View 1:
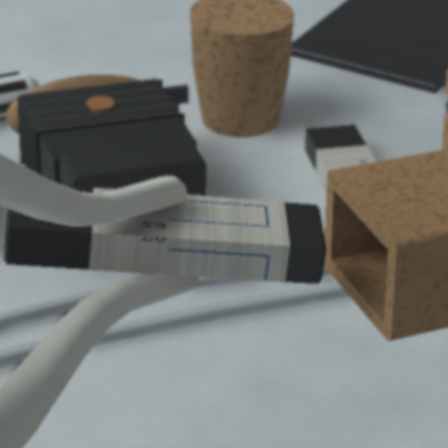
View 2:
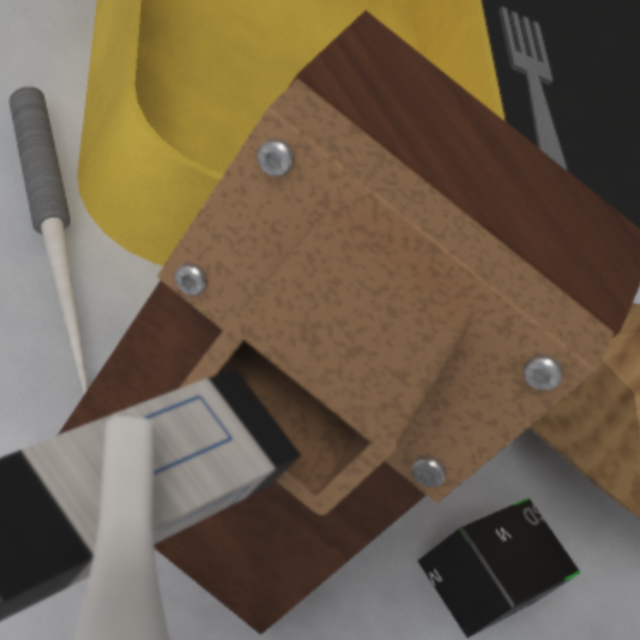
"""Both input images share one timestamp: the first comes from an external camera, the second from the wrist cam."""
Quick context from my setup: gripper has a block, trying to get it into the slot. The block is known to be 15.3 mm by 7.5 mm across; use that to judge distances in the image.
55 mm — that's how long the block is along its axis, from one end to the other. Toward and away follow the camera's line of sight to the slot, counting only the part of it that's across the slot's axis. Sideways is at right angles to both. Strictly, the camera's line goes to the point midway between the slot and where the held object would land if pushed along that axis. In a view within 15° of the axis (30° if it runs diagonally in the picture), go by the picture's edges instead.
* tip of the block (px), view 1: [321, 244]
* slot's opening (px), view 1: [358, 254]
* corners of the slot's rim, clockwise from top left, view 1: [333, 189], [388, 249], [384, 322], [330, 259]
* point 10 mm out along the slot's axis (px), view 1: [307, 265]
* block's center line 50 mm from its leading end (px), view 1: [33, 224]
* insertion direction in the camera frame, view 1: [0.87, -0.18, 0.46]
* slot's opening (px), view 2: [281, 419]
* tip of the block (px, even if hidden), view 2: [256, 425]
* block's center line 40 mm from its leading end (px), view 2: [45, 518]
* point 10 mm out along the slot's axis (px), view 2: [251, 460]
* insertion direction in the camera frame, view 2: [0.48, -0.58, 0.66]
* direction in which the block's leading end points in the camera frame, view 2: [0.67, -0.28, 0.69]
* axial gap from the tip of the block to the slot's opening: 6 mm
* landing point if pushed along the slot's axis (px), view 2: [274, 400]
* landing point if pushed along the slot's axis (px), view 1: [352, 237]
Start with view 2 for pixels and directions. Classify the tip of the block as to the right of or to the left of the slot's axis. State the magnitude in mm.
left, 2 mm
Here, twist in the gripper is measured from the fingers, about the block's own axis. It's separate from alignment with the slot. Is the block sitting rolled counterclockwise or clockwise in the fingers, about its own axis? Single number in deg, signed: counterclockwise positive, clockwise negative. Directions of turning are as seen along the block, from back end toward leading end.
-23
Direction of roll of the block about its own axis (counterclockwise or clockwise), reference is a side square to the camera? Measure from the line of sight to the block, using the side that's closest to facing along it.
counterclockwise
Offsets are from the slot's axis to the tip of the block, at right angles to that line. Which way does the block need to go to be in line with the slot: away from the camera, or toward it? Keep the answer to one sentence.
It needs to go away from the camera.
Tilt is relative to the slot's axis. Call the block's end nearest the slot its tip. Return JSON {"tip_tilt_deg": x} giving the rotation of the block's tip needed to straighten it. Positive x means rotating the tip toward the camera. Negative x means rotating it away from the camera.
{"tip_tilt_deg": 7}
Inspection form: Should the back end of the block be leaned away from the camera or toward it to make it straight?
The back end should be leaned 7° away from the camera.
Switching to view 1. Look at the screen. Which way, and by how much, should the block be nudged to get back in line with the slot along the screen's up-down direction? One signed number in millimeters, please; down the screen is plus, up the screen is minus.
+3 mm
